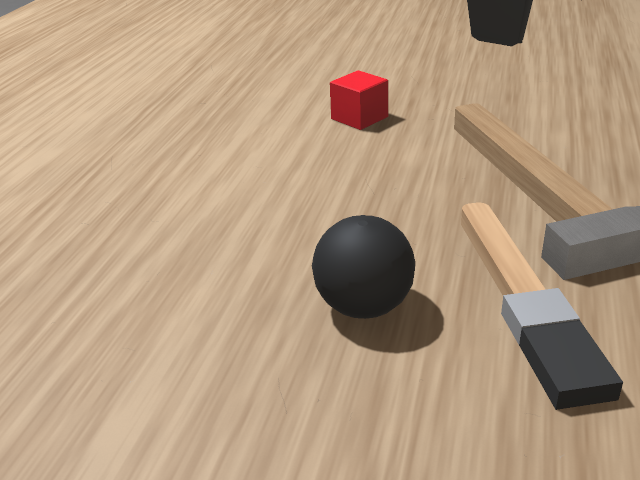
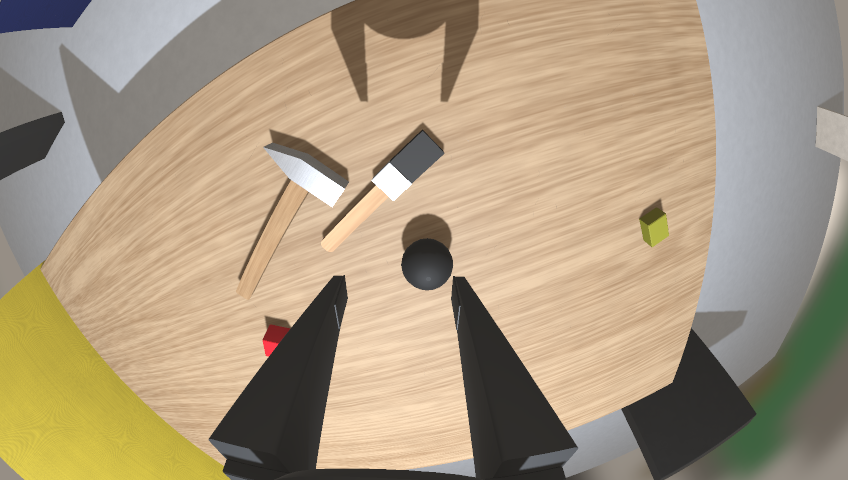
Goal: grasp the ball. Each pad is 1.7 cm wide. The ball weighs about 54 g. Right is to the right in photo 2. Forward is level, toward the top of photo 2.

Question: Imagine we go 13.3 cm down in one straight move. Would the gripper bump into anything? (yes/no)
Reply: no
